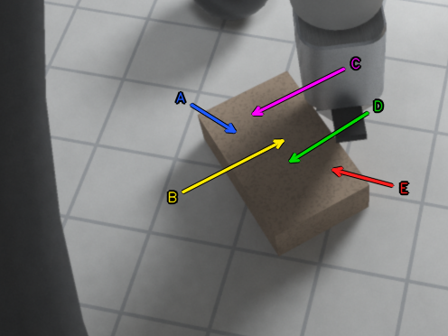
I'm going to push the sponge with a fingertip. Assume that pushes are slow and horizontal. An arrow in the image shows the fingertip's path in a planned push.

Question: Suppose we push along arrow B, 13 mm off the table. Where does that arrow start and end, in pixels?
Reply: From [183, 191] to [282, 140]

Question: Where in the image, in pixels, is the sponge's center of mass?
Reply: [283, 160]

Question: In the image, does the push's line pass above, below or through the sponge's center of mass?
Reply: Above it

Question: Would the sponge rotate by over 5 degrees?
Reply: Yes
